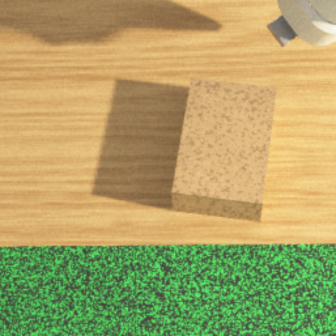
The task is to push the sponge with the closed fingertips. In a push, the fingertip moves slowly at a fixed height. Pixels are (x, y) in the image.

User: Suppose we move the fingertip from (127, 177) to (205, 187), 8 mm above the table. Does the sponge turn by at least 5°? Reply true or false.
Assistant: true
